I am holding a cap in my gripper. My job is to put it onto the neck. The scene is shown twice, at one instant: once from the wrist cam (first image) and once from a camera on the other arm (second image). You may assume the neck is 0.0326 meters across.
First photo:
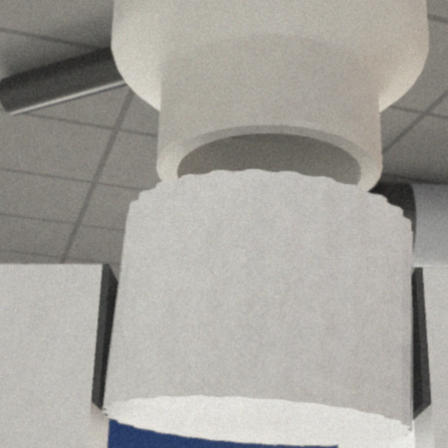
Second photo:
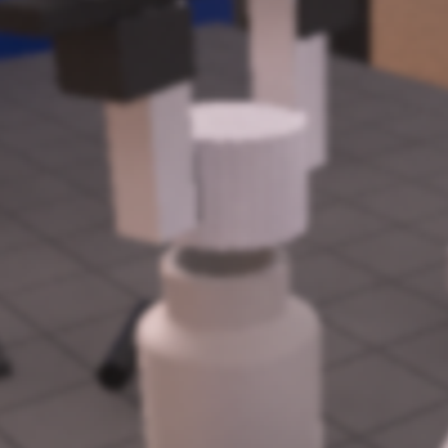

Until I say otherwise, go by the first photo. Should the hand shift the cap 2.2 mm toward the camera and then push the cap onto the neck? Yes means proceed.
No. That move goes the wrong way. Swing the cap's tail end 3° right, pivoting on its leading end. Move the cap 2.2 mm away from the camera. Then slide it straight on.
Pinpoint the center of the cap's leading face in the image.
(269, 229)
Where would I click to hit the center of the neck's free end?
(269, 176)
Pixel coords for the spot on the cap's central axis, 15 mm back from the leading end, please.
(262, 335)
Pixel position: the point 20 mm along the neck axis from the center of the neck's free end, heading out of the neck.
(268, 309)
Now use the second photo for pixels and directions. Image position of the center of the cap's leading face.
(229, 224)
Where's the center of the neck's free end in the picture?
(224, 256)
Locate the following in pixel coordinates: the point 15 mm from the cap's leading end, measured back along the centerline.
(228, 166)
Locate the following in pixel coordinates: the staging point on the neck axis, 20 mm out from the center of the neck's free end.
(220, 182)
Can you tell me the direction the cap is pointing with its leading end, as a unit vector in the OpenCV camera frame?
[0.00, 0.91, 0.40]
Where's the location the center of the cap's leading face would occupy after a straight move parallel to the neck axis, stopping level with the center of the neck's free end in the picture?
(231, 258)
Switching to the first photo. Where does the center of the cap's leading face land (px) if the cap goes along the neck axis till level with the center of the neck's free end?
(269, 170)
